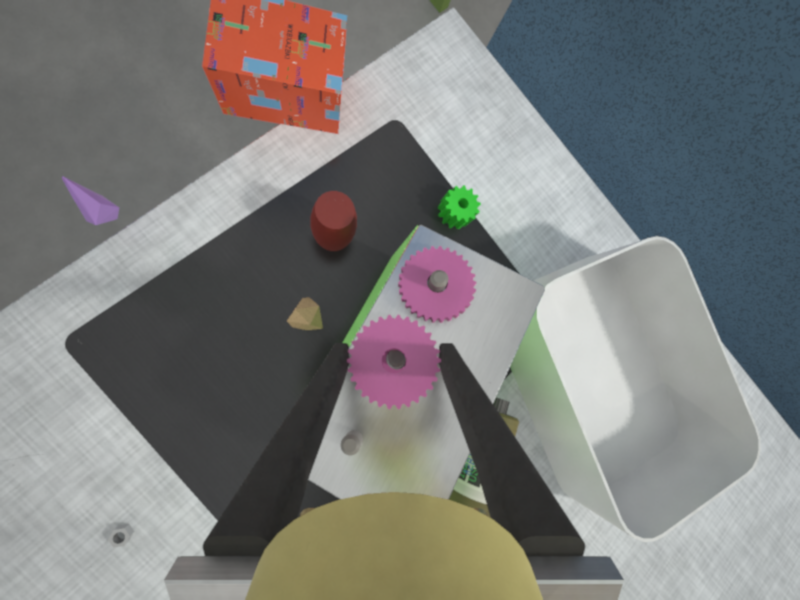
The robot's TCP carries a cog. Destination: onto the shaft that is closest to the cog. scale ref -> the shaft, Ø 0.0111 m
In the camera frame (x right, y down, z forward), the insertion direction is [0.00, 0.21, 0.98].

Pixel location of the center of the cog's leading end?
[394, 361]

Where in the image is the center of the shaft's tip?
[397, 357]

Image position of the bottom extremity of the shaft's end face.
[397, 363]

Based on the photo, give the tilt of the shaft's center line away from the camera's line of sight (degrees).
3

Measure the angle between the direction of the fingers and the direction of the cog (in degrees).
31

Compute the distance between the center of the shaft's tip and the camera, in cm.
19.5 cm

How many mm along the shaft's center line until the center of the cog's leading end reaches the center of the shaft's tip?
Unclear from nearly end-on: roughly 0 to 12 mm. A look from the side would settle it.

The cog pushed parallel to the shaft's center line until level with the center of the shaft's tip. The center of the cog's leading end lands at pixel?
[394, 361]

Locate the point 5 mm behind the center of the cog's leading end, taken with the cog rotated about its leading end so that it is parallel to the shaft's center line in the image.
[394, 360]

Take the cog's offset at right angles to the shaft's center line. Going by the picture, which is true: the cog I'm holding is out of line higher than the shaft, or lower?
lower

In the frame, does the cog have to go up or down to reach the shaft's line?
It has to go up in the frame.

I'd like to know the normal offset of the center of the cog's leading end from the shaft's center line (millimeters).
3.2
